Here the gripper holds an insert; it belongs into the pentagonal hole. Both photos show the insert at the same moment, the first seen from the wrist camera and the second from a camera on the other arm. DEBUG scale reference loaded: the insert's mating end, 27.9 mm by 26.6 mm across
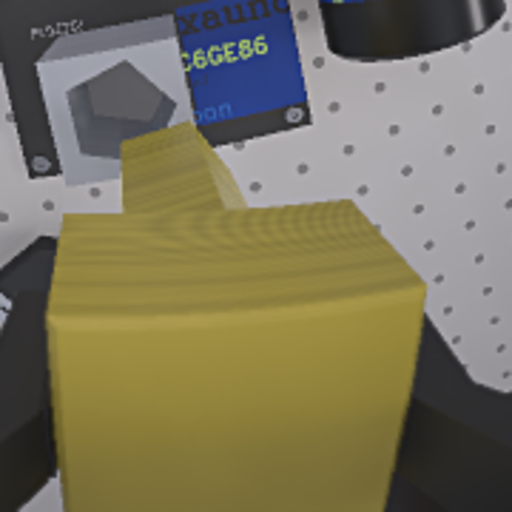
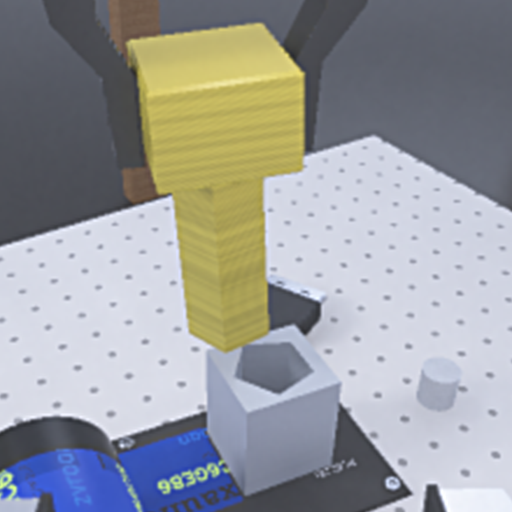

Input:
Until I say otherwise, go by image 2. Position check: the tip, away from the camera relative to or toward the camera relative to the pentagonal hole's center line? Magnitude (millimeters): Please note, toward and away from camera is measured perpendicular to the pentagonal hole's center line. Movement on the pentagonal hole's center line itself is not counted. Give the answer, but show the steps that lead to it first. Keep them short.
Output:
Image 2: tip at (229, 325), pentagonal hole at (272, 365)
Image 1: tip at (170, 174), pentagonal hole at (119, 115)
Let g be the gap along the axis, d the offset away from image 2's camera, and s the offset to the right in image 2
s ≈ -15.3 mm
In image 2 it looks 13.0 mm out along the axis: 0.75 g + 0.66 d + 0.03 s = 13.0
In image 1 it looks 12.1 mm out along the axis: 0.29 g + 0.96 d - 0.07 s = 12.1
Solving: g = 10.7 mm, d = 8.3 mm
Answer: Away, 8.3 mm
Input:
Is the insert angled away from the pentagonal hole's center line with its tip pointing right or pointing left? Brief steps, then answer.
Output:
Tip at (229, 325)
50 mm back along its center line: (220, 201)
If it were straight, that would be at (230, 200)
The difference has a component of 10.3 px left
At about 3.22 px/mm, that's 10.3 / 3.22 = 3.2 mm
Its rear end leans asin(3.2 / 50) = 4° that way, so its tip points right
Answer: Right
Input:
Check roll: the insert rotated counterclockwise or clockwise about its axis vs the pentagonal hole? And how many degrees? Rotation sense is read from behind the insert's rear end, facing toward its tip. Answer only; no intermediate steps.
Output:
Clockwise, 12 deg
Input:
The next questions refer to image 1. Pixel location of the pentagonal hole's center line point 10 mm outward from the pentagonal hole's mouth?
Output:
(117, 126)
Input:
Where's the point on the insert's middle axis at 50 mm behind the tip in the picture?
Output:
(194, 273)
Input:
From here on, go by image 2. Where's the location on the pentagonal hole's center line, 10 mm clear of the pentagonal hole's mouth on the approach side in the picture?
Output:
(273, 343)
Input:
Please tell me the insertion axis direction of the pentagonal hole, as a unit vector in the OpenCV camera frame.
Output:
[-0.01, 0.80, 0.60]
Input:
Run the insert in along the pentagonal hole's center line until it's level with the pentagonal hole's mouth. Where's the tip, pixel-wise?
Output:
(229, 348)
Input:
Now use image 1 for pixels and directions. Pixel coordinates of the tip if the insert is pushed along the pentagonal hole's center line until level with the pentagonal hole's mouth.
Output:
(169, 159)
